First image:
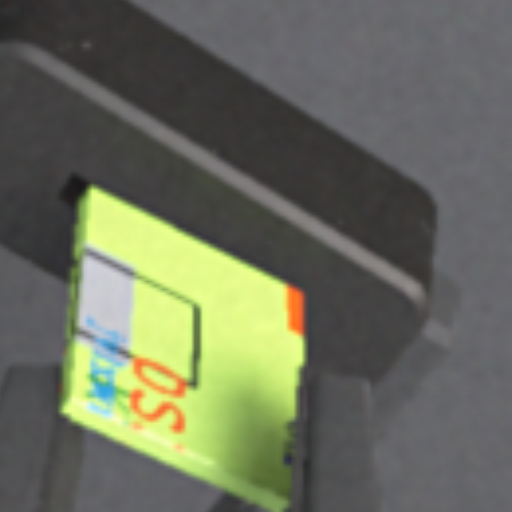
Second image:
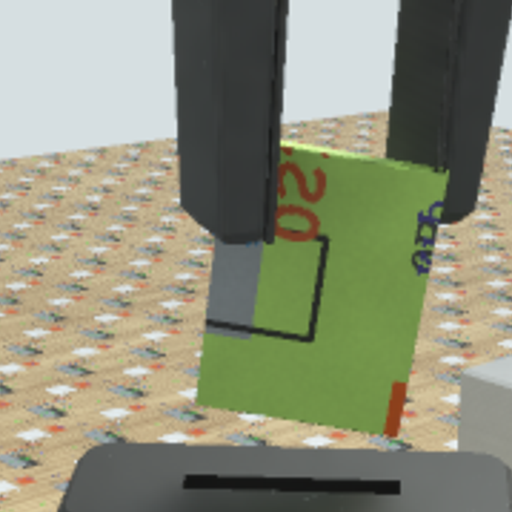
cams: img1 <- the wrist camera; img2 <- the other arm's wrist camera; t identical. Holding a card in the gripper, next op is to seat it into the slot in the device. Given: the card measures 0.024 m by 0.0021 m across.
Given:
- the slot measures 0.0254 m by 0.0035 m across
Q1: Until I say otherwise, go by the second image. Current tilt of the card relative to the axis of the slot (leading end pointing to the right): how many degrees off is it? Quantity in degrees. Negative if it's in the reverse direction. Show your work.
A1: Leading end at (297,418)
30 mm back along its center line: (335,170)
If it were straight, that would be at (296,165)
The difference has a component of 39.6 px to the right
At about 9.23 px/mm, that's 39.6 / 9.23 = 4.3 mm
Its rear end leans asin(4.3 / 30) = 8° that way, so its leading end points to the left
So: -8
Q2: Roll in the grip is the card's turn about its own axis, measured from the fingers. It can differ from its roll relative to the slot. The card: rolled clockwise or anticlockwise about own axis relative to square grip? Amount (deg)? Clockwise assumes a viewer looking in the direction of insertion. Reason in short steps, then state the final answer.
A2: Across its leading end, its midline runs from (196,401) to (397,434)
Square in the fingers, that would run from (204,428) to (383,409)
So it's rolled about 32° clockwise
So: 32° clockwise
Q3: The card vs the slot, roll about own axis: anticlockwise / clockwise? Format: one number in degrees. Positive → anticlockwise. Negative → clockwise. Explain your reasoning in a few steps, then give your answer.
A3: Across its leading end, its midline runs from (196,401) to (397,434)
Matched to the slot, that would run from (196,402) to (397,434)
So it's rolled about 0°
So: 0
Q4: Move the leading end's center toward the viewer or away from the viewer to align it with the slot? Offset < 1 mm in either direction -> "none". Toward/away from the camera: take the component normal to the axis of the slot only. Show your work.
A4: The second image: leading end at (297,418), slot at (292,484)
The first image: leading end at (192,247), slot at (172,249)
Let g be the gap along the axis, d the offset away from the second image's camera, and s the offset to the right in the second image
s ≈ 0.7 mm
In the second image it looks 7.7 mm out along the axis: 0.89 g + 0.46 d = 7.7
In the first image it looks -0.7 mm out along the axis: 0.53 g - 0.83 d + 0.21 s = -0.7
Solving: g = 6.1 mm, d = 4.9 mm
So: toward
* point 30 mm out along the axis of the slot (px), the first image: (125,418)
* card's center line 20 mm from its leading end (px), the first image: (188,375)
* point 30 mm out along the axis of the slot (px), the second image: (290,235)
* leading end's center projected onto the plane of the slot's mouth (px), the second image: (297,465)
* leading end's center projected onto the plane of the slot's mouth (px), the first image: (200,216)
